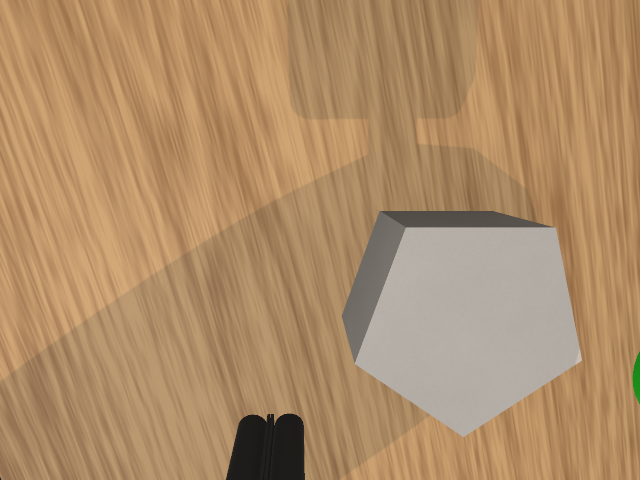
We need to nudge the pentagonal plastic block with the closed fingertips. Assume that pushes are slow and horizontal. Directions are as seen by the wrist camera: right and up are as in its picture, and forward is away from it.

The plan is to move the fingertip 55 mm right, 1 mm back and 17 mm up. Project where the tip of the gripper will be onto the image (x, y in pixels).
[442, 380]

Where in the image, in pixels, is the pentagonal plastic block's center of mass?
[449, 304]

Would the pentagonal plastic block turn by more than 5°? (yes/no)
yes

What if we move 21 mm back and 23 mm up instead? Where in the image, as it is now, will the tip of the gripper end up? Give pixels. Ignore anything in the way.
[261, 385]

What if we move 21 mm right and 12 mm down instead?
[336, 470]

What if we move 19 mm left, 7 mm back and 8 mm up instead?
[205, 417]
